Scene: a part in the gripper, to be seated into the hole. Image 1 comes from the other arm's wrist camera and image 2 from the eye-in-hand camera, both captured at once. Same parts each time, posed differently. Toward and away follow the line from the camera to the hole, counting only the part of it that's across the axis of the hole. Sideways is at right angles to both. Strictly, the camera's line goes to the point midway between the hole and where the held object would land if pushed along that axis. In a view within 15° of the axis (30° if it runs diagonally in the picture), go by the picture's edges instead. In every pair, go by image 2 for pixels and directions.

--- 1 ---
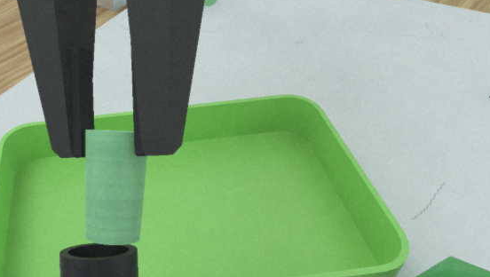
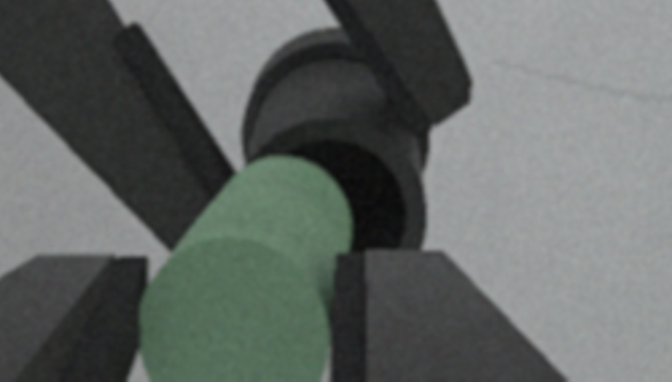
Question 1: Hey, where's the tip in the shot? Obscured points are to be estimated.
(283, 225)

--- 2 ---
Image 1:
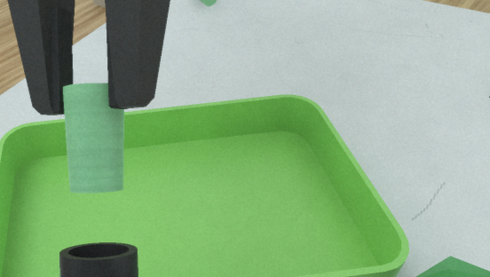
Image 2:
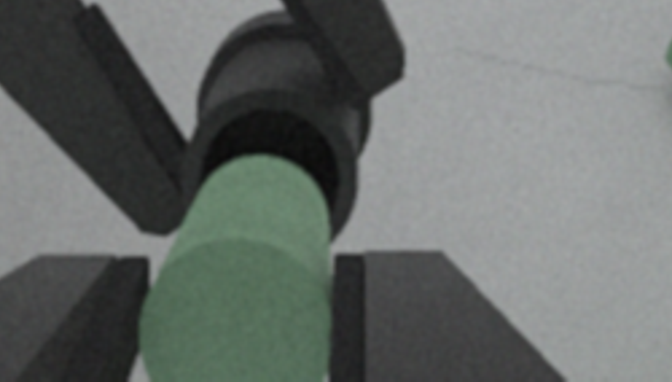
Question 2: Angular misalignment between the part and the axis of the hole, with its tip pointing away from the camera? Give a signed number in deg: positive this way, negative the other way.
0
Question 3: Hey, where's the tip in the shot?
(260, 224)

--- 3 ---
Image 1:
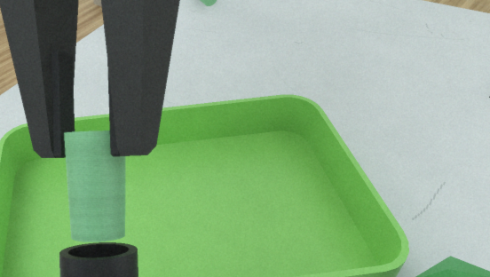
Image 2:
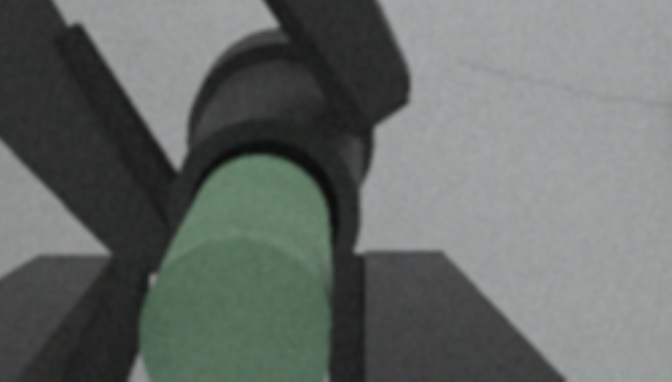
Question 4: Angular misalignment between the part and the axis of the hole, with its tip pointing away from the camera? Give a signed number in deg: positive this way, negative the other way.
0
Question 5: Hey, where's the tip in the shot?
(260, 224)

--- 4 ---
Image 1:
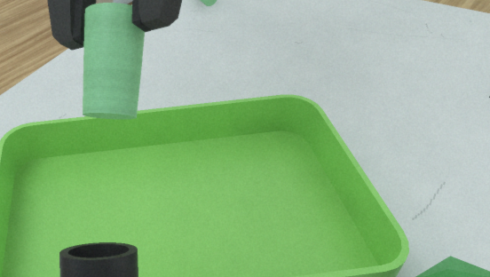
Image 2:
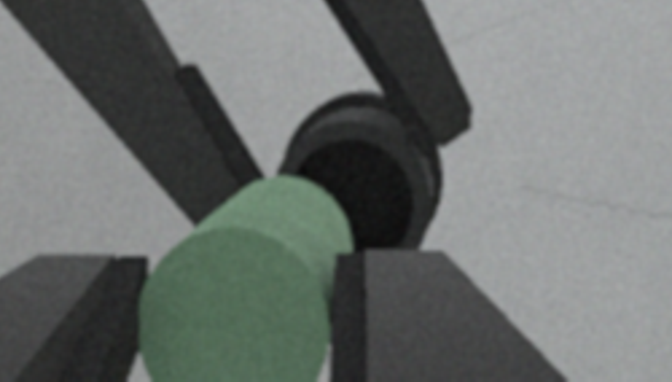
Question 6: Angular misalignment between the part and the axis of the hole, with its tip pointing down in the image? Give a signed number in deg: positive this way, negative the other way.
-5
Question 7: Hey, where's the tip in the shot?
(283, 247)

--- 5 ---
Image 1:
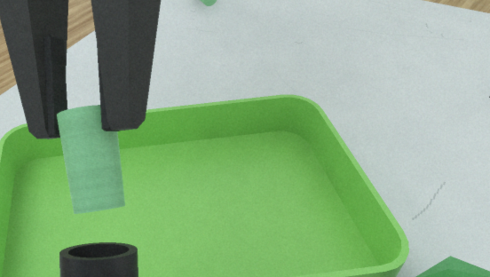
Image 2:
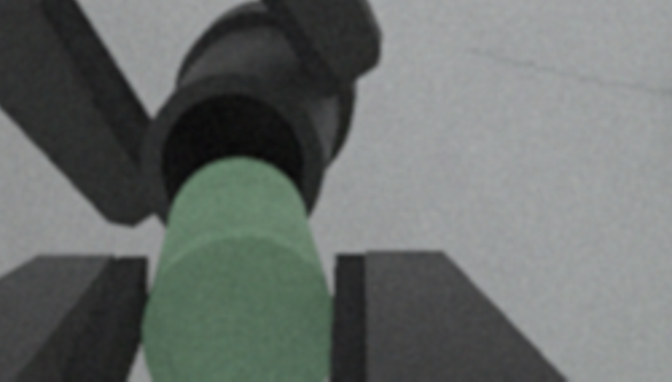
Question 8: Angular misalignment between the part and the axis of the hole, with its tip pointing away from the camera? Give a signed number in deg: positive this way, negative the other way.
3
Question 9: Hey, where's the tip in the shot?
(237, 228)

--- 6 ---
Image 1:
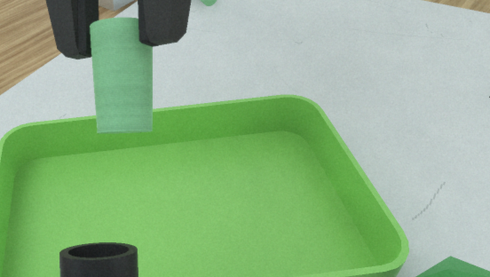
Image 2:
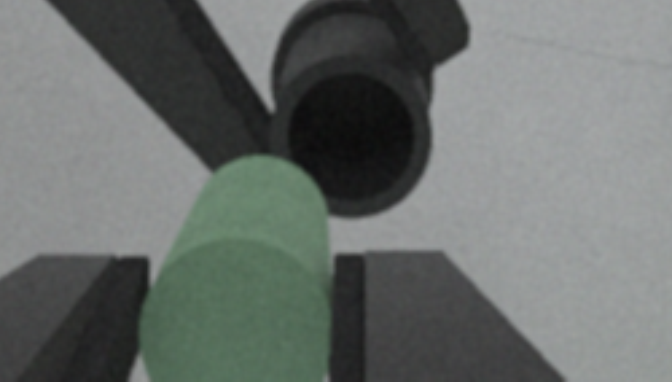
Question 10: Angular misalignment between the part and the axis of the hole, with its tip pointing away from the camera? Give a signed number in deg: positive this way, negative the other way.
0
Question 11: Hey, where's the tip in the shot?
(260, 224)
